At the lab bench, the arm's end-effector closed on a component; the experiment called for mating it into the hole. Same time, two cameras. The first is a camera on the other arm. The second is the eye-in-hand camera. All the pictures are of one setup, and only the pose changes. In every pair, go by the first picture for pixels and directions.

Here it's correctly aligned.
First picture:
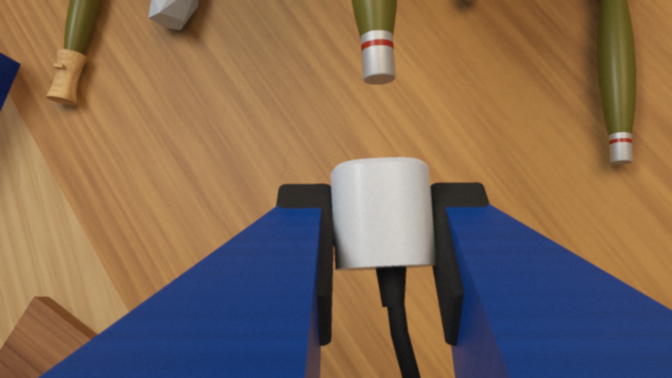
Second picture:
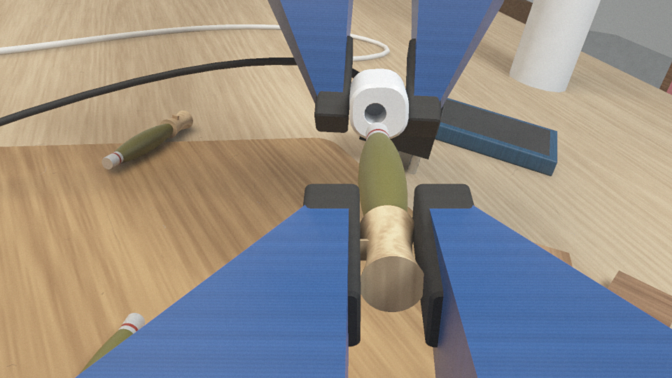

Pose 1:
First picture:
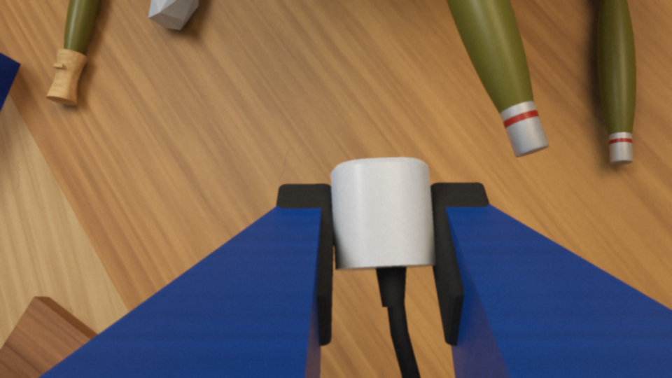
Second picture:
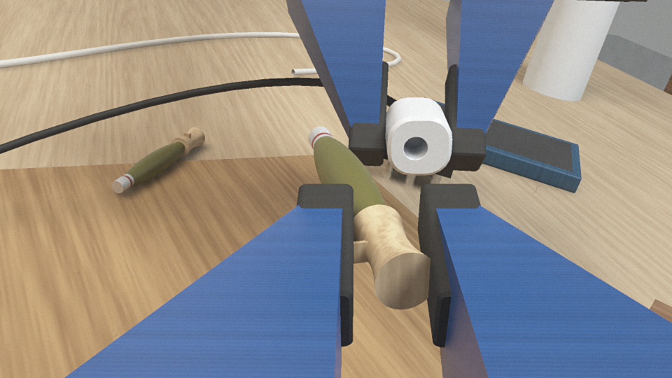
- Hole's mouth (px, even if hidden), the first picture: (384, 167)

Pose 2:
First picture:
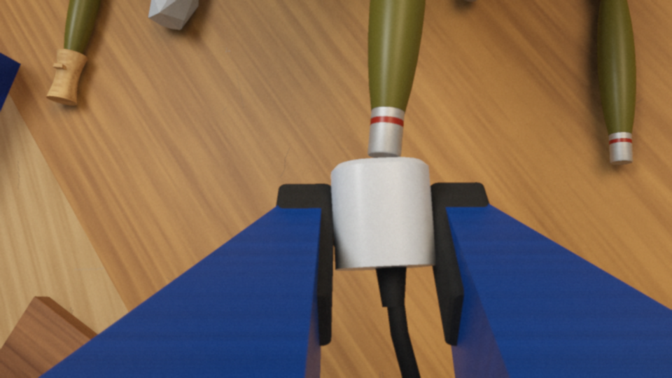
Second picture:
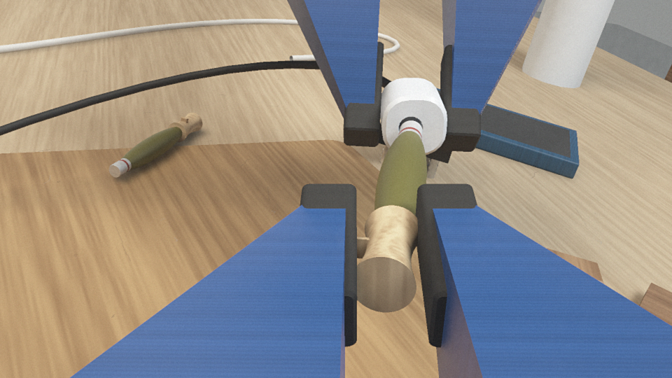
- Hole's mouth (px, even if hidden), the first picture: (384, 167)
